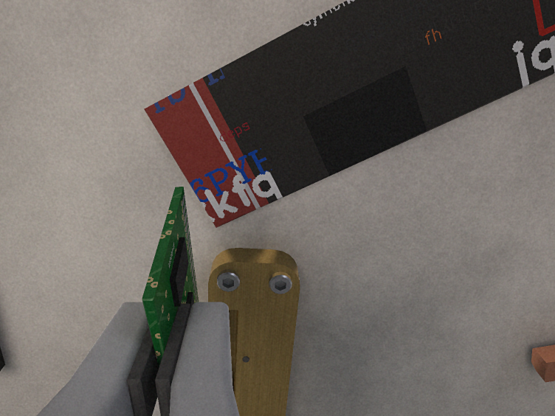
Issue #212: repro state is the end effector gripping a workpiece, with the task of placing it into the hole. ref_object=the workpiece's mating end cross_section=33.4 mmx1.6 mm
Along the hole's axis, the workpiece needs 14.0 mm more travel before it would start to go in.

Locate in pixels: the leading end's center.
(188, 252)
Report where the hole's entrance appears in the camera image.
(231, 358)
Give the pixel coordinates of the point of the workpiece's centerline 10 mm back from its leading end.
(182, 284)
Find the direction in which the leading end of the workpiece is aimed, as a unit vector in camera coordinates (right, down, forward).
[-0.03, -0.58, 0.82]
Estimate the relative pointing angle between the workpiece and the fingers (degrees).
10
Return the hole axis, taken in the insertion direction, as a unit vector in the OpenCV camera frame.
[-0.01, -0.42, 0.91]
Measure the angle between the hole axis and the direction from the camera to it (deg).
44
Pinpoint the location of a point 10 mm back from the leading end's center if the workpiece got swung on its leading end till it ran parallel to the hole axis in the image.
(180, 277)
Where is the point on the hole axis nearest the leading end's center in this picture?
(227, 396)
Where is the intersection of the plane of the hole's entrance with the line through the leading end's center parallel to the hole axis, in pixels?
(198, 224)
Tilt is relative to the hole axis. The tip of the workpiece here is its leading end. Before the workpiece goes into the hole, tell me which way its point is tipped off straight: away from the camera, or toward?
Toward
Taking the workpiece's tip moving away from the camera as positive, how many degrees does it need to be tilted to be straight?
10°
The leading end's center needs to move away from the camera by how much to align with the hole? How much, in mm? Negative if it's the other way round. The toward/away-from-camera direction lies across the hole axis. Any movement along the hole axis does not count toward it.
41.6
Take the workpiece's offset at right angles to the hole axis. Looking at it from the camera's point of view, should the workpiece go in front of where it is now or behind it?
behind
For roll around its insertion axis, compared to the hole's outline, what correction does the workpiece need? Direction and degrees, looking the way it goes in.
Clockwise 4°
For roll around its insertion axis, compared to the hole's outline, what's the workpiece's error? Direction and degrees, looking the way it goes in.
Counterclockwise 4°
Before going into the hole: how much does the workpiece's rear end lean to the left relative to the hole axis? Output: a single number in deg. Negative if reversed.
-3
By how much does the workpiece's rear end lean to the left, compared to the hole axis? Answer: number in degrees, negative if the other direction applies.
-3
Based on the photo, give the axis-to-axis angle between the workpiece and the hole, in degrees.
10
